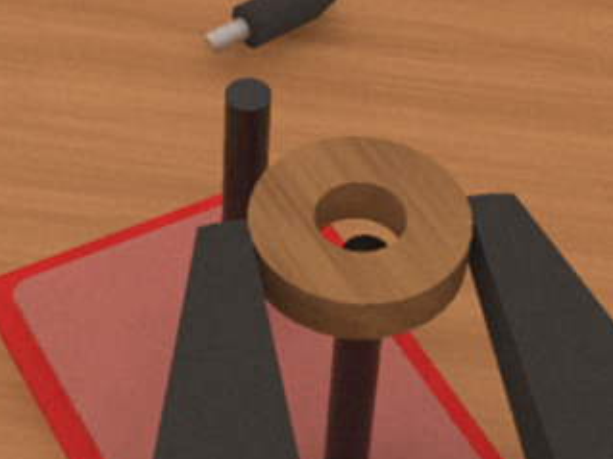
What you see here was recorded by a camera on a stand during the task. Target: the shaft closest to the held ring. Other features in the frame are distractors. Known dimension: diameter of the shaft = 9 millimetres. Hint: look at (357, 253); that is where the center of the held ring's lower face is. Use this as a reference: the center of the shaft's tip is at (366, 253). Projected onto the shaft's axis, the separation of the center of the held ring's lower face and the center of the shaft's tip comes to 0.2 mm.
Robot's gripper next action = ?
It's lined up and straight, so slide it straight on.

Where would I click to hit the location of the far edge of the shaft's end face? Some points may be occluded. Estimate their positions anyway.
(367, 234)

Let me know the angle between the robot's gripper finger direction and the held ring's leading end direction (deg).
90

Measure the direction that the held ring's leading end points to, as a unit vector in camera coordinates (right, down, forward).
[-0.08, 0.76, 0.65]

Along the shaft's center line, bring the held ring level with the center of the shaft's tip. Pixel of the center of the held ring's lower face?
(357, 253)

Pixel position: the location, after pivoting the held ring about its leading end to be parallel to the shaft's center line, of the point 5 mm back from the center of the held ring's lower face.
(358, 234)

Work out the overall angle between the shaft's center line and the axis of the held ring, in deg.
0

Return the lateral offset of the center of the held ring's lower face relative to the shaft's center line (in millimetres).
1.6
